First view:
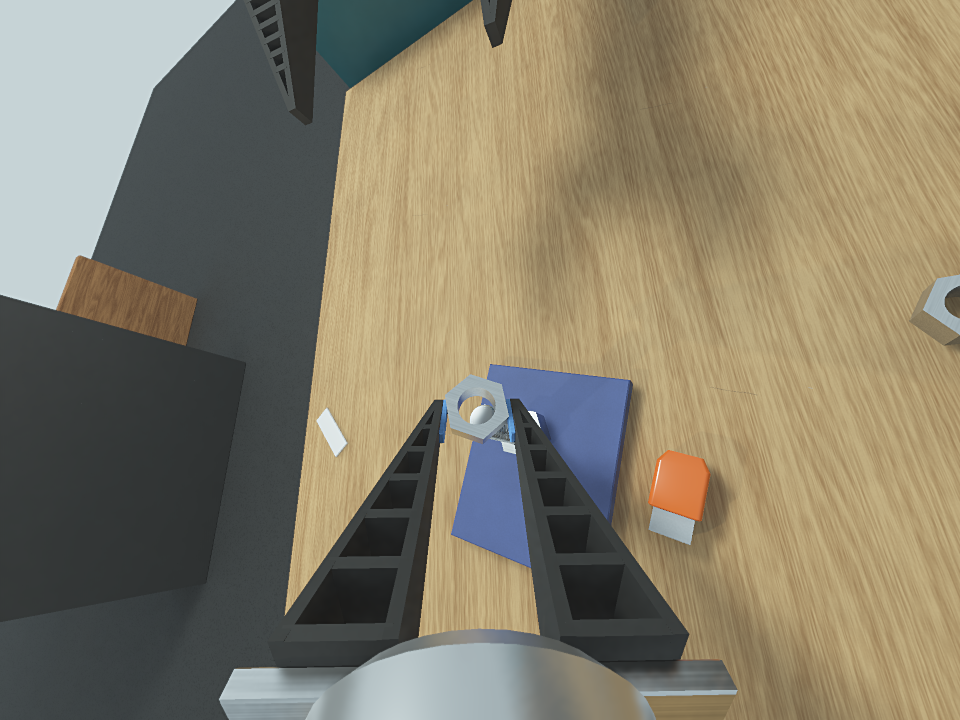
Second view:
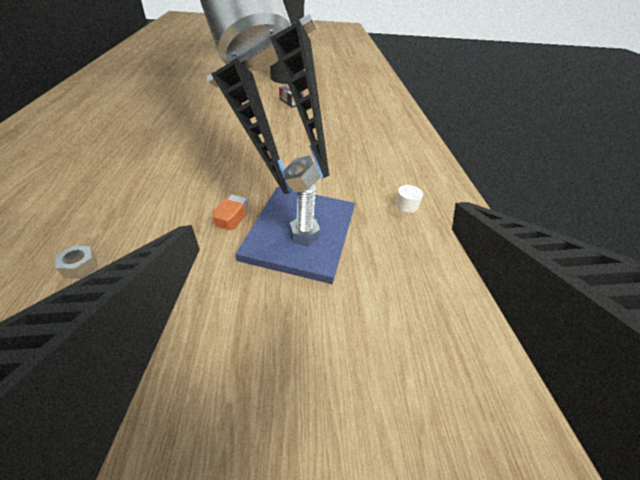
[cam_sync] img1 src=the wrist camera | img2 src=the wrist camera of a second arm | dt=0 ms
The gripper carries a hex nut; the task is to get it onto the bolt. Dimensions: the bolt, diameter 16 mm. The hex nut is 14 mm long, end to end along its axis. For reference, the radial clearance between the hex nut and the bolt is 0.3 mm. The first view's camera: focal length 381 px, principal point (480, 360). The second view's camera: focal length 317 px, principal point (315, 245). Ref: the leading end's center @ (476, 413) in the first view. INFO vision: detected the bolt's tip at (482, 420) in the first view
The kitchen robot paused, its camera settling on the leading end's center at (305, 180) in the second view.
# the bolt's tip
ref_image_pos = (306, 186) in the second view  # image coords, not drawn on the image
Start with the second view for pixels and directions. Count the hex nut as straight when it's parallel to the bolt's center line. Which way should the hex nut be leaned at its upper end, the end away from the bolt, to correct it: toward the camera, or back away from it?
Back away from it

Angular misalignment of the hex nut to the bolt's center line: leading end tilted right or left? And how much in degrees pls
Right, 30°

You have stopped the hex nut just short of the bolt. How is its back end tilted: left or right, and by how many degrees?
Left, 30°

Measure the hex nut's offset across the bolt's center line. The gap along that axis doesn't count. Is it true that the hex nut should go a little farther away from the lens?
Yes

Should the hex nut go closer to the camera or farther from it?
Farther
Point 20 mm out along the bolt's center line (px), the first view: (460, 413)
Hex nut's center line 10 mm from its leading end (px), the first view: (476, 407)
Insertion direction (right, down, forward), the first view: [0.49, 0.28, 0.83]
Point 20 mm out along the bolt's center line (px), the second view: (307, 165)
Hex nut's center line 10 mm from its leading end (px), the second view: (300, 170)
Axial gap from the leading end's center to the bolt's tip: 7.6 mm
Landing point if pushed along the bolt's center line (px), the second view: (305, 187)
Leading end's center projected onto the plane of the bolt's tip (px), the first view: (484, 415)
